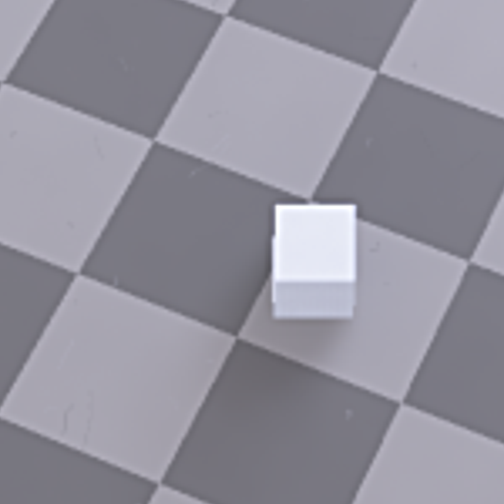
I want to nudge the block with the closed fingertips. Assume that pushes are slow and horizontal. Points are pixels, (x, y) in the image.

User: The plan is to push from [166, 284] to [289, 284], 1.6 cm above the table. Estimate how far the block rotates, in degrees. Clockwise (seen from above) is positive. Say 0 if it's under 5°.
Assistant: -31
